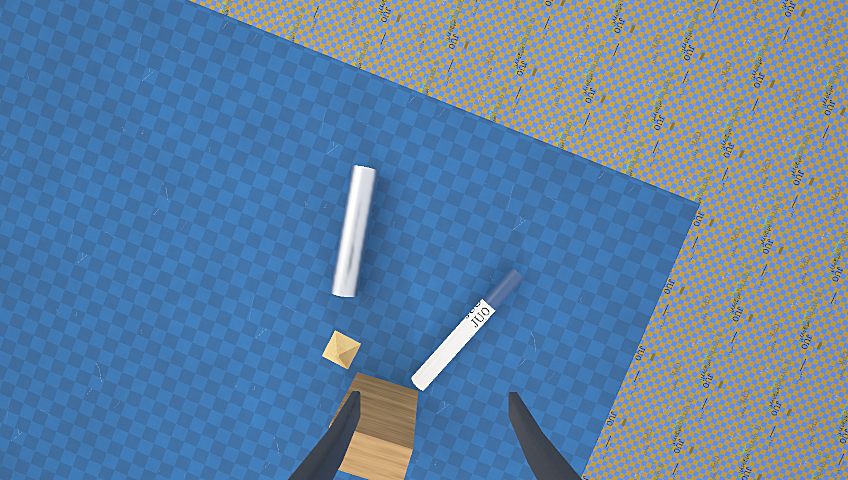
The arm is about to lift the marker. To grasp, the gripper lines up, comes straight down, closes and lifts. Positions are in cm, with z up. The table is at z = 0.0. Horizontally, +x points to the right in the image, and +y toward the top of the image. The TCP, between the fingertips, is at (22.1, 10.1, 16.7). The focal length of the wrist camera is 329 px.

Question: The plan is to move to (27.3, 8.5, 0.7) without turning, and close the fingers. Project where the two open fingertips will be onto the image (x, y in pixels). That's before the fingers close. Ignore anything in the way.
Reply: (452, 332) and (524, 332)

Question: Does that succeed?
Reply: No
